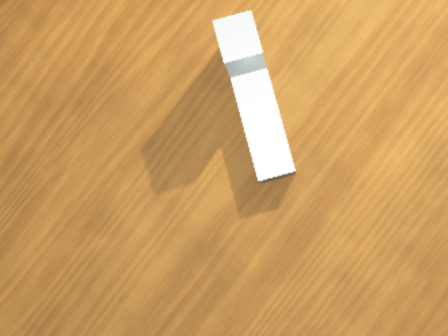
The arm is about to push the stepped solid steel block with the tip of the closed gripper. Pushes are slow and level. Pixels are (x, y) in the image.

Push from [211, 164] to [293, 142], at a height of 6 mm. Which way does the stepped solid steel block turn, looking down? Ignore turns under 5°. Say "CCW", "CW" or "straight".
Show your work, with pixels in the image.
In the image, it goes mostly right.
The center of mass is at [251, 83]. Projected to the push's height, it's at [253, 87].
The push's line passes below the center of mass.
Pushing right, below the center of mass, turns it counterclockwise.
Answer: CCW
